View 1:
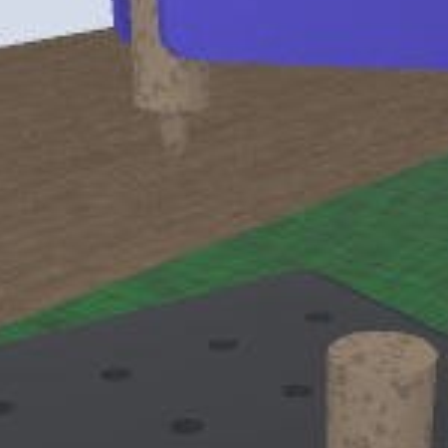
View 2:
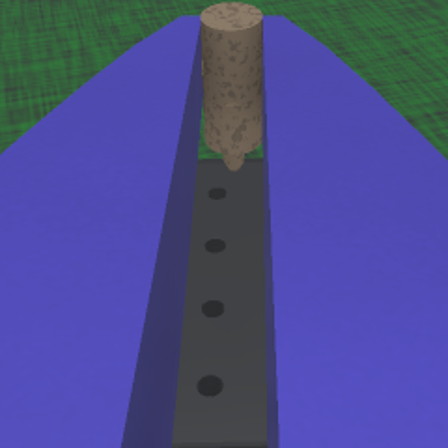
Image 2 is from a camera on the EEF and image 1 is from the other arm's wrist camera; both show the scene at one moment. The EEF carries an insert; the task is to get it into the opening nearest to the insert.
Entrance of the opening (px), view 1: [222, 343]
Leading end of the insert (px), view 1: [174, 151]
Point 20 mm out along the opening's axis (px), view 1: [217, 198]
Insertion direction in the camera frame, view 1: [-0.01, 0.86, 0.50]
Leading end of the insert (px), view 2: [234, 167]
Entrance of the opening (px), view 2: [212, 308]
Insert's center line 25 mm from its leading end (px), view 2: [231, 33]
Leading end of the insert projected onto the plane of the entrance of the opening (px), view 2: [237, 293]
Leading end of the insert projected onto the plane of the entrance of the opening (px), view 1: [184, 339]
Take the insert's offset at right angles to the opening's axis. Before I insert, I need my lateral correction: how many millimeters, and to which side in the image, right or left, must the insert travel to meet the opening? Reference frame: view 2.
4.4 mm, left
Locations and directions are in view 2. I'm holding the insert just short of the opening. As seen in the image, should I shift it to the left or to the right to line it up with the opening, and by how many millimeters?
To the left, 4.4 mm
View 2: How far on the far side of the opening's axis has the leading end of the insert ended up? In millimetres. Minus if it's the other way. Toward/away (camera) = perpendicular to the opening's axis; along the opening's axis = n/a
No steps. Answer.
3.3
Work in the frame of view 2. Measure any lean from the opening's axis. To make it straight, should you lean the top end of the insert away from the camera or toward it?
away
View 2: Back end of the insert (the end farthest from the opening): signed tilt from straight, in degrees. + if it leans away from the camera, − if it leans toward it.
-2.3°
